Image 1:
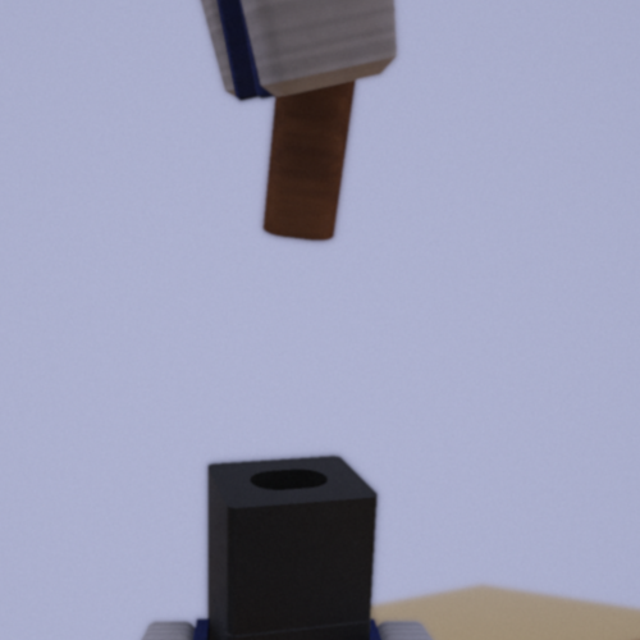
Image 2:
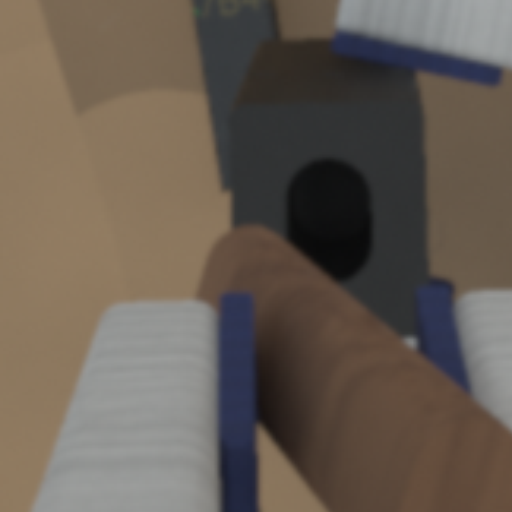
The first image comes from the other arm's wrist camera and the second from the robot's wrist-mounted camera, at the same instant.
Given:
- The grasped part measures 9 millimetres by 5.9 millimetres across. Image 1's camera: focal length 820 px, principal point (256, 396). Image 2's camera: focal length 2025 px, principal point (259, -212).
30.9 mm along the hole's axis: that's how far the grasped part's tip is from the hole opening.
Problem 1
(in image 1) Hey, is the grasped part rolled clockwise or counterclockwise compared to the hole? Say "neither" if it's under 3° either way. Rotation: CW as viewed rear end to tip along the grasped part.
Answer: clockwise

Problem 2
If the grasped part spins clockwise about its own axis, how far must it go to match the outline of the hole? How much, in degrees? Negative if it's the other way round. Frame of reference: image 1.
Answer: -18.7

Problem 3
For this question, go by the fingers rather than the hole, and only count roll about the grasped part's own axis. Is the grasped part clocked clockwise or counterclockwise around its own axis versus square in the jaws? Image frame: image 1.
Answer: clockwise

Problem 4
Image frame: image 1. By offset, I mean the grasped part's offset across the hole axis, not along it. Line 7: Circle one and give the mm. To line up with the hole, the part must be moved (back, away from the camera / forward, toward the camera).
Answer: Forward, toward the camera, 5.5 mm

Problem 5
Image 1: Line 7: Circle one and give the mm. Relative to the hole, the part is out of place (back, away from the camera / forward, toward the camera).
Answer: Back, away from the camera, 5.5 mm

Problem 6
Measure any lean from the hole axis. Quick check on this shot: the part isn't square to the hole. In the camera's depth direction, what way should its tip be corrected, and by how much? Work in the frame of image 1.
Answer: Toward the camera, 14.9°

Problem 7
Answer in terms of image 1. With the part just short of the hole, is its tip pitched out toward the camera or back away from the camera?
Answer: Back away from the camera

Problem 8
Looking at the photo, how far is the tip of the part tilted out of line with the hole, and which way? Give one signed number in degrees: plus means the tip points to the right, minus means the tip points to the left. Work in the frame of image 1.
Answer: -5.0°

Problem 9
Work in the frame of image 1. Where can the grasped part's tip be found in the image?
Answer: (298, 231)

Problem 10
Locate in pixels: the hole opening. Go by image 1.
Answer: (288, 479)

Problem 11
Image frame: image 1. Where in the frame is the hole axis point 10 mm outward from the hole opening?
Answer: (290, 404)

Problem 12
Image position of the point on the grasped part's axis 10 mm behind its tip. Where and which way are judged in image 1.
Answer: (307, 150)

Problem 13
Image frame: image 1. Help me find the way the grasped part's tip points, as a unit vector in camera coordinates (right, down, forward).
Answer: [-0.09, 0.86, 0.50]

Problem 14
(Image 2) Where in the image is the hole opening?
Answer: (329, 221)

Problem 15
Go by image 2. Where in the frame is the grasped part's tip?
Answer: (241, 294)

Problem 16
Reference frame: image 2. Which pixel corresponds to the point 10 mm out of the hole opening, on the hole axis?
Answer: (327, 249)

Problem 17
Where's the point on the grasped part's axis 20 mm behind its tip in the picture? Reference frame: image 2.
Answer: (318, 373)

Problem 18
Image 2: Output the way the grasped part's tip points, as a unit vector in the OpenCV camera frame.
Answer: [-0.22, 0.02, 0.97]

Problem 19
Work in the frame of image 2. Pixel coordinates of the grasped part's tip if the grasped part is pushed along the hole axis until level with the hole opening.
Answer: (264, 199)

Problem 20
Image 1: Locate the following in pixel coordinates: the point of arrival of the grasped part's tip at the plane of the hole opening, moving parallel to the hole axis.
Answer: (292, 464)

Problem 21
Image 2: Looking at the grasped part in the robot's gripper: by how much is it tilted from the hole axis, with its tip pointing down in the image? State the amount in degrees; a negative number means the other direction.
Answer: 1.2
